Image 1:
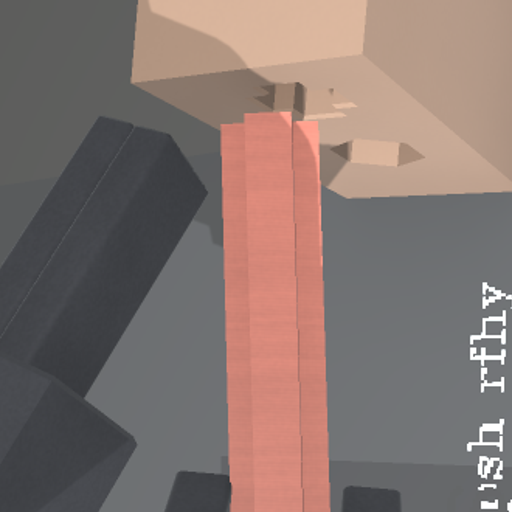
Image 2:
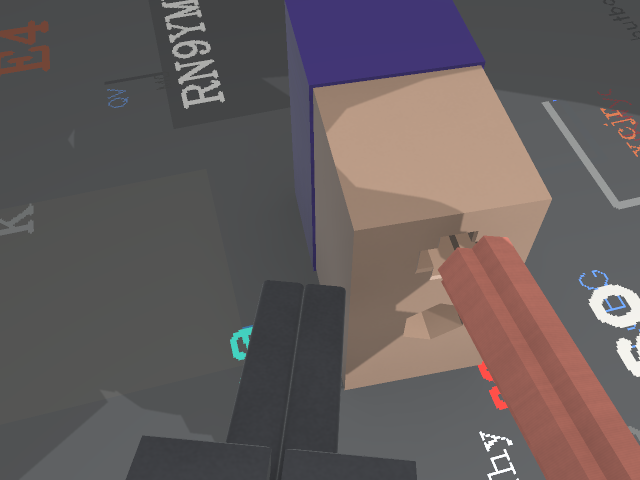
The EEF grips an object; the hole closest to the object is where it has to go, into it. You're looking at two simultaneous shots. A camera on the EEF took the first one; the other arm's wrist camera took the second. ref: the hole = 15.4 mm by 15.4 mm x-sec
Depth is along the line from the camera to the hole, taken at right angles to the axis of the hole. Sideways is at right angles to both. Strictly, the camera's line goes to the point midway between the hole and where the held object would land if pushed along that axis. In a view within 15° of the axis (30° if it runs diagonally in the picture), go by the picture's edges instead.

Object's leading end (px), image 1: (270, 130)
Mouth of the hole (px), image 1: (301, 102)
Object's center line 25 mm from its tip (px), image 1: (275, 289)
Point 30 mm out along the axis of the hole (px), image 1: (285, 284)
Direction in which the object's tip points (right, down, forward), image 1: [-0.03, -1.00, 0.05]
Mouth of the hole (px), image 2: (453, 256)
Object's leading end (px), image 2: (473, 259)
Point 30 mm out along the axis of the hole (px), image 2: (500, 379)
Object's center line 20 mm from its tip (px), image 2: (521, 343)
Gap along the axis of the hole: 7.5 mm
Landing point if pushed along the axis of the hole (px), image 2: (462, 231)
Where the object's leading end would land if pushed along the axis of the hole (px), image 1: (274, 82)
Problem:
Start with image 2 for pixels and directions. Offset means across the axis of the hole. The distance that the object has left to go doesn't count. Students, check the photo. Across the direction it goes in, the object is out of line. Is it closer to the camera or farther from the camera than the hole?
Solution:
Closer
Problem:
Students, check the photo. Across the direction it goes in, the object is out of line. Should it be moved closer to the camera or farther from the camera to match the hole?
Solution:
Farther
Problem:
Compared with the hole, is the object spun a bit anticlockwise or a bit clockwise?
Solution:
clockwise
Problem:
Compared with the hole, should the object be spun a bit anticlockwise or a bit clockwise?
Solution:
anticlockwise
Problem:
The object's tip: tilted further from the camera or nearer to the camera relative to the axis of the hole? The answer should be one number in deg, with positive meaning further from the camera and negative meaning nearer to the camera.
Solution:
-3.0
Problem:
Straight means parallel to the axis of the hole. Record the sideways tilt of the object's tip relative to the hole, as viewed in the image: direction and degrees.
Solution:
Left, 6.9°
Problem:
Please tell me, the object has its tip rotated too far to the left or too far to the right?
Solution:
Too far to the left.
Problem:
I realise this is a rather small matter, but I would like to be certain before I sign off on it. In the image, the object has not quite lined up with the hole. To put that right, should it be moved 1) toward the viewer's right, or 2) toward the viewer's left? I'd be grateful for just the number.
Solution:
2
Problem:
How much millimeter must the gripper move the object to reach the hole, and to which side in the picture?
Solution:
3.8 mm to the left
